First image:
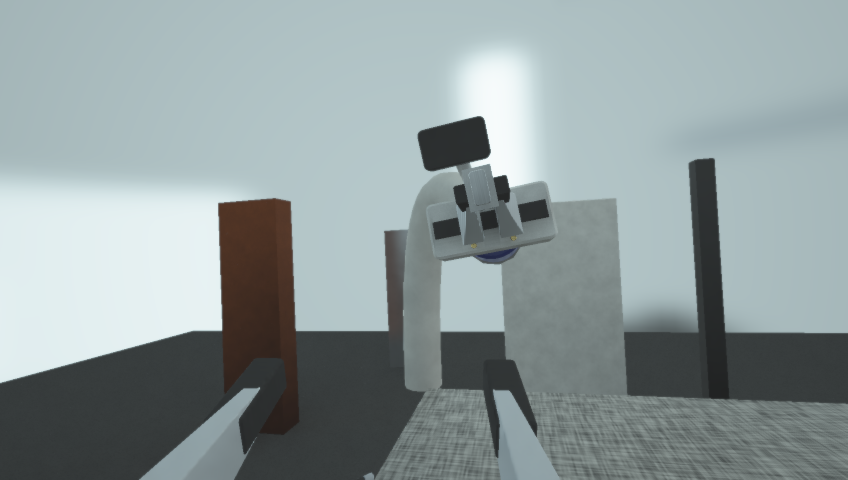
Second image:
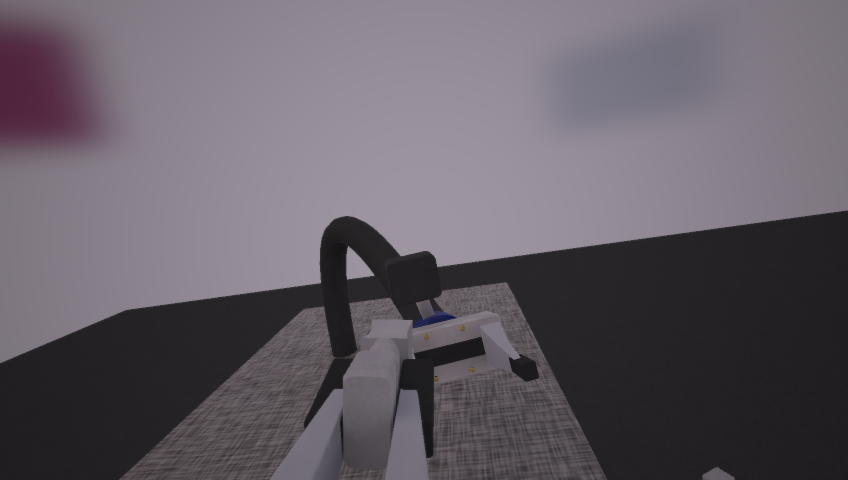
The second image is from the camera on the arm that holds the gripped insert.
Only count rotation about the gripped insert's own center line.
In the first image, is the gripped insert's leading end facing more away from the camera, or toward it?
Toward
